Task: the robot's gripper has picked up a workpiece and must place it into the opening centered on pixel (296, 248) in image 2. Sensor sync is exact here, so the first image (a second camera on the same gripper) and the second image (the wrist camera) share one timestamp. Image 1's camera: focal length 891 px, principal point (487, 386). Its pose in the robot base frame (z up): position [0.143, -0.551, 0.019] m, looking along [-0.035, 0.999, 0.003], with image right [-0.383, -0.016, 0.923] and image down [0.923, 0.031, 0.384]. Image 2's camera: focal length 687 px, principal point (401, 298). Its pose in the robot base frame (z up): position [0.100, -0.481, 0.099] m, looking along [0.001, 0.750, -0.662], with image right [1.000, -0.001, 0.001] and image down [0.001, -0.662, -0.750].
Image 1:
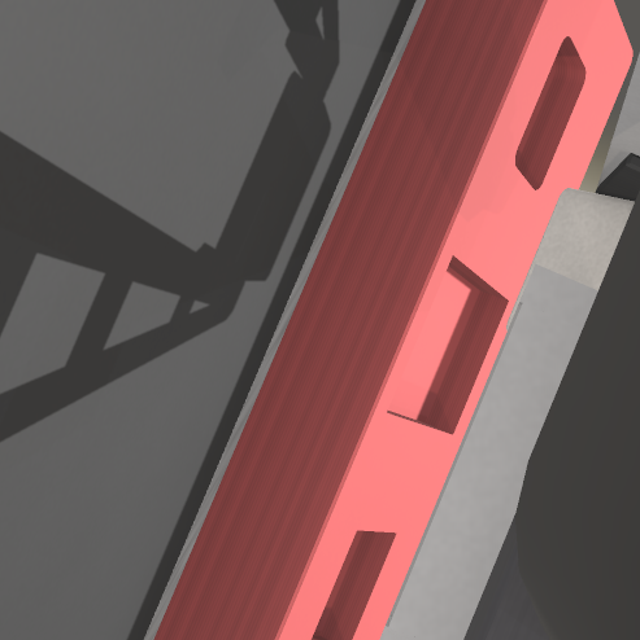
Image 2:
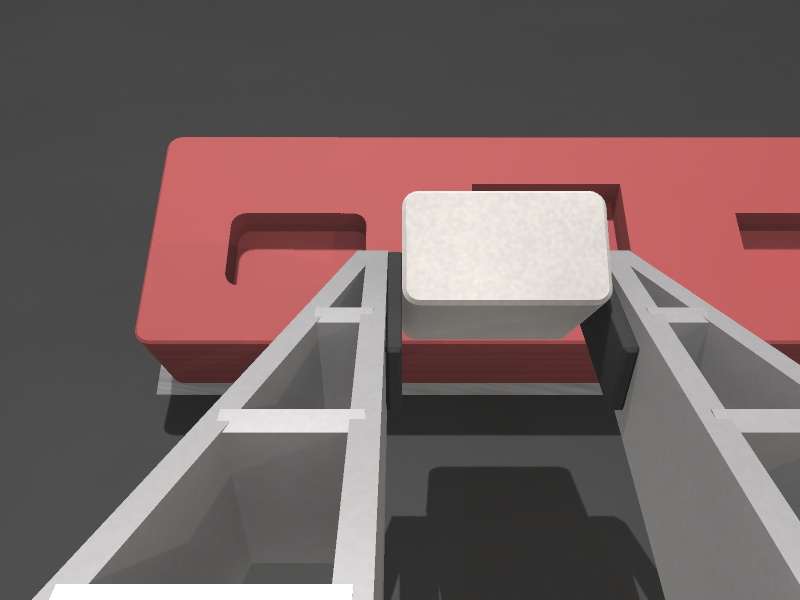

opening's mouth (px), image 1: (551, 115)
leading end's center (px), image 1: (553, 273)
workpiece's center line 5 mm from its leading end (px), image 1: (576, 280)
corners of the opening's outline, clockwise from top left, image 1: (567, 30), (588, 73), (537, 194), (511, 161)
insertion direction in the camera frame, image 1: [-0.85, -0.34, 0.39]
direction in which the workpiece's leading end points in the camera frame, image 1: [-0.77, -0.30, 0.56]
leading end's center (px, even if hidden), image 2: (484, 293)
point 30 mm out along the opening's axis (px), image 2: (273, 163)
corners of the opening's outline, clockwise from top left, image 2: (232, 213), (366, 213), (364, 285), (223, 285)
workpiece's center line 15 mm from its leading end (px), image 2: (496, 267)
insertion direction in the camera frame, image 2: [0.00, 0.43, 0.90]
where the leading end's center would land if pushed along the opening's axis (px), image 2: (471, 342)
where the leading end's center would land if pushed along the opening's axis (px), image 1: (446, 238)
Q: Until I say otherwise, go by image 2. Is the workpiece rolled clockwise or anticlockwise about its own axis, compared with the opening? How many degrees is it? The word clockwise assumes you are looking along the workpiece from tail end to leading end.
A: 0°
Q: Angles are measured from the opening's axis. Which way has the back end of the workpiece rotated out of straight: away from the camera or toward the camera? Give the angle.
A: Toward the camera, 11°
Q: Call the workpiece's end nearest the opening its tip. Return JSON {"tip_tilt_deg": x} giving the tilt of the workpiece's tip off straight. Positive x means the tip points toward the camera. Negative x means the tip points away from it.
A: {"tip_tilt_deg": -11}
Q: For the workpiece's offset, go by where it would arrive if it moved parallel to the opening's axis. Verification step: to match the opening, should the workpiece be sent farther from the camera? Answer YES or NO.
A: YES
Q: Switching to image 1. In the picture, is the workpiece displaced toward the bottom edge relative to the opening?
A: Yes
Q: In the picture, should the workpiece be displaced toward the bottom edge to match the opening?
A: No
